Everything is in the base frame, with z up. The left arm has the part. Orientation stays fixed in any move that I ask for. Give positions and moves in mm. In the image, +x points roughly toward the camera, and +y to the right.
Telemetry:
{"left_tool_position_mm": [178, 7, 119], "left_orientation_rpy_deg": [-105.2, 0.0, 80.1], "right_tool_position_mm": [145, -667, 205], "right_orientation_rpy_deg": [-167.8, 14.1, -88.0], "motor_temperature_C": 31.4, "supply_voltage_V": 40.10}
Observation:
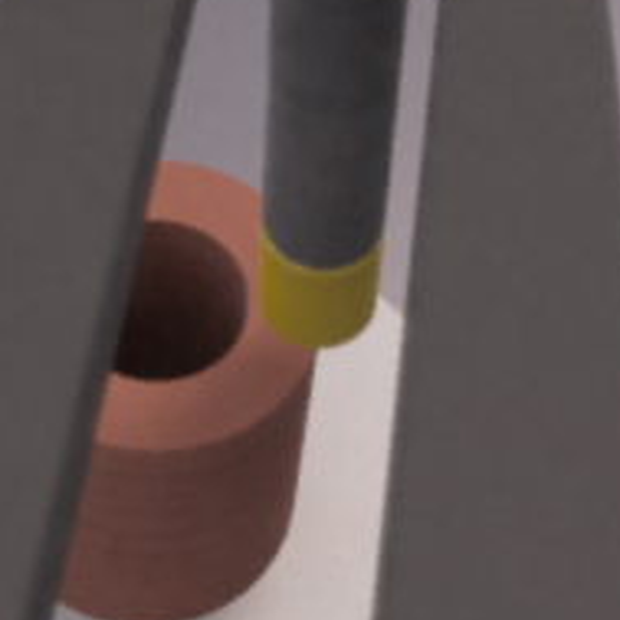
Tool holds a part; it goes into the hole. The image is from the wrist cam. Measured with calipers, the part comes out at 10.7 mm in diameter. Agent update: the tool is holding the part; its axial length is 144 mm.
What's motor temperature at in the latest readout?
31.4 C
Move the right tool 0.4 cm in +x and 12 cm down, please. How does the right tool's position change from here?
[4, 0, -120]
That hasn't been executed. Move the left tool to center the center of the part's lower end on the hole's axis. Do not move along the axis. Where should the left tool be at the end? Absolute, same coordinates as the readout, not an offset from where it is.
[172, -7, 119]
